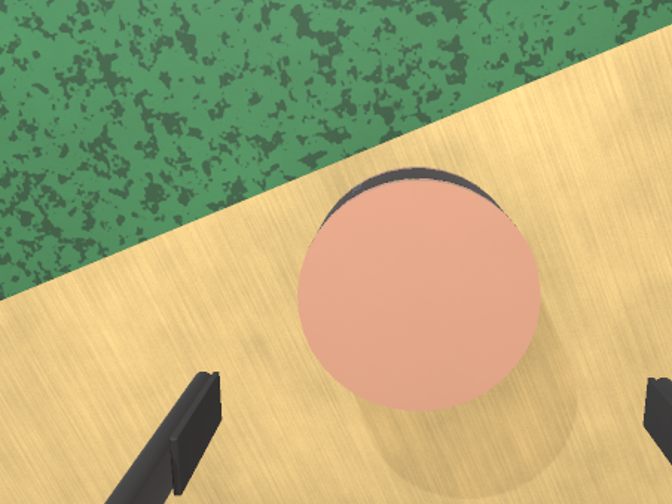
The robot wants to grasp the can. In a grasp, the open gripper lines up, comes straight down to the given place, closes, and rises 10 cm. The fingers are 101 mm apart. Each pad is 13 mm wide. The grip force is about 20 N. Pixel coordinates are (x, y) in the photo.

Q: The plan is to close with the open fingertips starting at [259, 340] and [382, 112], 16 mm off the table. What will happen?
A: It slips out as the fingers close.
